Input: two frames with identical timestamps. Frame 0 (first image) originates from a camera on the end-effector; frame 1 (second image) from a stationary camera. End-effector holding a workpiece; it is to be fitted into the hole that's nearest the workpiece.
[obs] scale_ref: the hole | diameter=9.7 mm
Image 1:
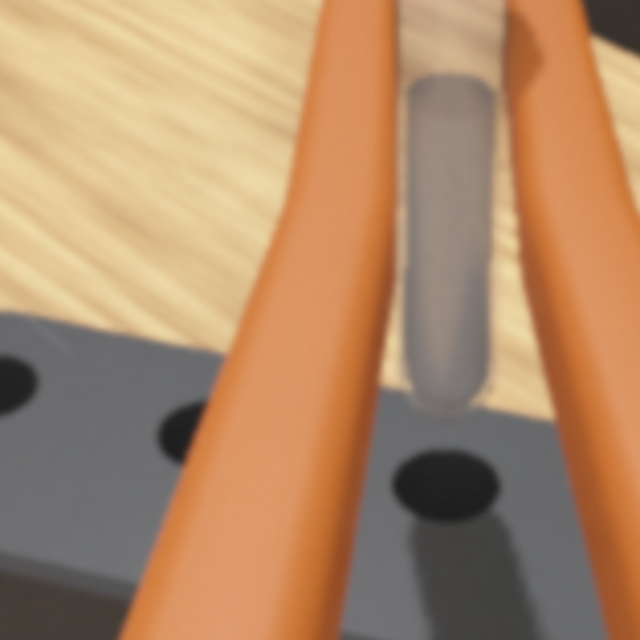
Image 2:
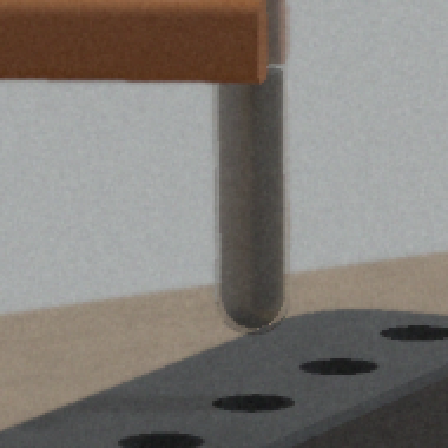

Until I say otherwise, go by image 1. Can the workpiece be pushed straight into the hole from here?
Yes. It's lined up and straight, so guide it straight in.
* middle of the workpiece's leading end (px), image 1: (446, 408)
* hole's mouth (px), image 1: (446, 484)
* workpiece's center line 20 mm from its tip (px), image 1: (448, 211)
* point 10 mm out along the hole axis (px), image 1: (447, 391)
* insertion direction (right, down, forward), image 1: [0.00, 0.92, 0.39]
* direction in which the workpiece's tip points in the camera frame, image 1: [0.00, 0.92, 0.39]
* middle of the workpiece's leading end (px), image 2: (253, 334)
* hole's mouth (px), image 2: (253, 403)
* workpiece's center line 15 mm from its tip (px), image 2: (251, 207)
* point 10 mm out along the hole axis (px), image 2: (252, 319)
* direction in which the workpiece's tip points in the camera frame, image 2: [-0.02, 0.98, 0.19]
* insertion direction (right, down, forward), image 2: [-0.02, 0.98, 0.19]
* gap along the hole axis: 8.2 mm
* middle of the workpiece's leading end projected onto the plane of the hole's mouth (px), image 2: (253, 403)
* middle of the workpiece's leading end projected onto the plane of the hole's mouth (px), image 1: (445, 484)
